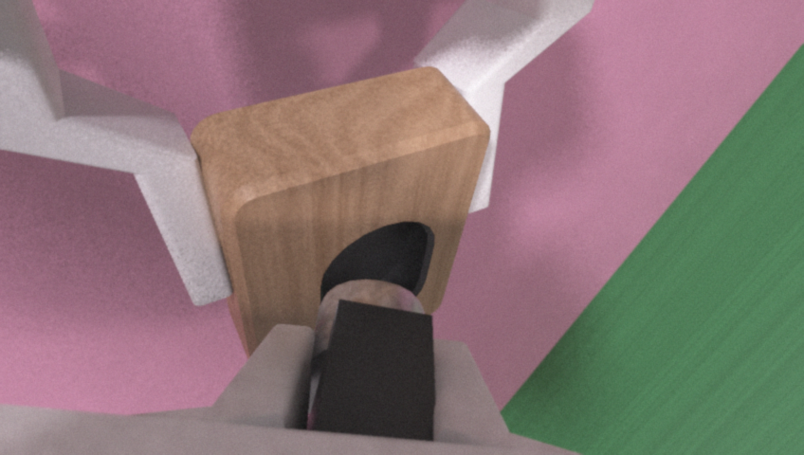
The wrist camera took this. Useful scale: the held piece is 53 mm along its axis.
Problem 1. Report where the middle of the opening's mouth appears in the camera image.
(377, 283)
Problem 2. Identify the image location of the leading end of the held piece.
(366, 326)
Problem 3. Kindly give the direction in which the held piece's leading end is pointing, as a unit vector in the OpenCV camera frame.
[0.05, -0.74, 0.68]
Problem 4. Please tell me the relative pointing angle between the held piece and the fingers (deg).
36°
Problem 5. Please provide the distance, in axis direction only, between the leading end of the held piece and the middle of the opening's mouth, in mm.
9.4 mm
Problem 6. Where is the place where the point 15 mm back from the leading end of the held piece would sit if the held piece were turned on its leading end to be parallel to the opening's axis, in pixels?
(410, 406)
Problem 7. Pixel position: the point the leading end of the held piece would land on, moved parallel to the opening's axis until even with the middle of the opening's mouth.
(343, 283)
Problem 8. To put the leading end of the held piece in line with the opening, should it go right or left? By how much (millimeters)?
Right, 5.2 mm
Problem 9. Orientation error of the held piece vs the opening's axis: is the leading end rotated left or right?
Right
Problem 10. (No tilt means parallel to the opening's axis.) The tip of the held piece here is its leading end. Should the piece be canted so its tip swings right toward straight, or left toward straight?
Left
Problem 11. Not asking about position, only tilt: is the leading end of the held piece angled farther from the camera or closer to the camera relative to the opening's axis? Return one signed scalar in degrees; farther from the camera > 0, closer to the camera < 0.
13
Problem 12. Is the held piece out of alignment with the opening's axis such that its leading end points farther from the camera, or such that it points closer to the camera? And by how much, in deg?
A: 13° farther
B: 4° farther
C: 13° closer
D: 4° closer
A
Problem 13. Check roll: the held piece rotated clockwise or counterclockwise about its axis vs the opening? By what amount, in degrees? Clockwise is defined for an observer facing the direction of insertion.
Clockwise, 8°
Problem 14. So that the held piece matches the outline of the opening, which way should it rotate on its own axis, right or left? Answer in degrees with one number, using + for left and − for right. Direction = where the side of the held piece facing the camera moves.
8
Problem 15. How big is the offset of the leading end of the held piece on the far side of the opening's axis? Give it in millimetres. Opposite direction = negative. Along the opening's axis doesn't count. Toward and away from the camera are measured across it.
-6.0
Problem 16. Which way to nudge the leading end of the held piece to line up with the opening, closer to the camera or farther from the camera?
Farther
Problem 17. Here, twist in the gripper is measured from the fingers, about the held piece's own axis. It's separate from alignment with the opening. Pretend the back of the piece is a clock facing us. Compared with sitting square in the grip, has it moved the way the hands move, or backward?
It has moved the way the hands move, 8°.
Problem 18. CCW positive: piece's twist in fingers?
-8°
